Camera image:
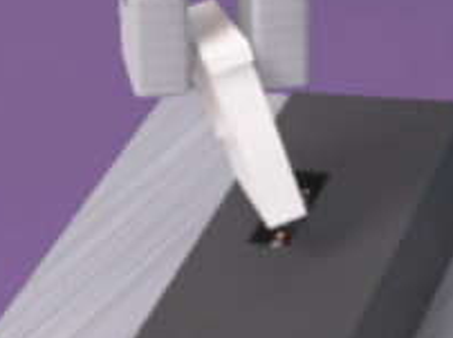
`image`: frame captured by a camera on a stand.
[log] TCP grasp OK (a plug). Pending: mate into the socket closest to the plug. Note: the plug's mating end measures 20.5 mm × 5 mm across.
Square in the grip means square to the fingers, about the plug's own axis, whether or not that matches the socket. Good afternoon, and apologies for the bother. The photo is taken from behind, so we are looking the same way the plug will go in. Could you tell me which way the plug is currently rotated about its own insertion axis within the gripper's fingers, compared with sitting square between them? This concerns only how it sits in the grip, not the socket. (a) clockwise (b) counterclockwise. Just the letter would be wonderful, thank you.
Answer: b
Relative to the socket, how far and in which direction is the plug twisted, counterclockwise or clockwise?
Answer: It's twisted 30° counterclockwise.
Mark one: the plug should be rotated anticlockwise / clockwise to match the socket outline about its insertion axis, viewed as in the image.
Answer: clockwise
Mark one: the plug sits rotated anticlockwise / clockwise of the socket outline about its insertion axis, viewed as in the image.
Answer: anticlockwise
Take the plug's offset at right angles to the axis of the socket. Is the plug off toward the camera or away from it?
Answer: toward
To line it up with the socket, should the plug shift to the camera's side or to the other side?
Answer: the other side
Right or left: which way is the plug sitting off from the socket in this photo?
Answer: left
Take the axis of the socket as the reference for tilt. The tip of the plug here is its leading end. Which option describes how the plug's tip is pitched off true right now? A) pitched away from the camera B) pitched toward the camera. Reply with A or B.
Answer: B
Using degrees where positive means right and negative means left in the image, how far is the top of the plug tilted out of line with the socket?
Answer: -13°
